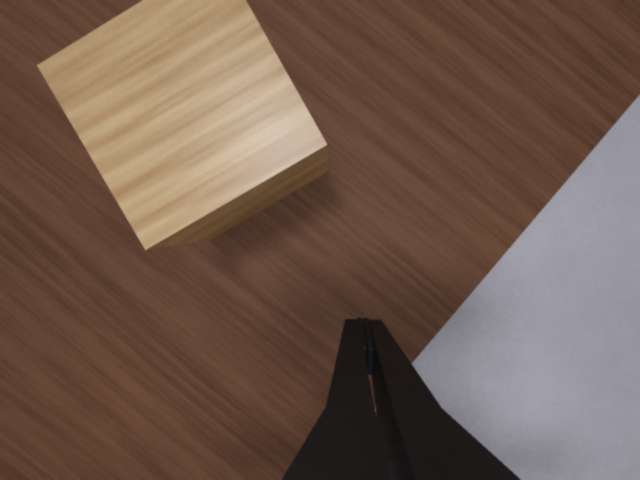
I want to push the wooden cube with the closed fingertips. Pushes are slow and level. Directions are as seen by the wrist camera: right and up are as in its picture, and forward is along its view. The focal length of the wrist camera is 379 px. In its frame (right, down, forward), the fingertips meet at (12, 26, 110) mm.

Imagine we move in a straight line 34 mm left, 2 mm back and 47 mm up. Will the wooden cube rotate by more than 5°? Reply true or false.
false
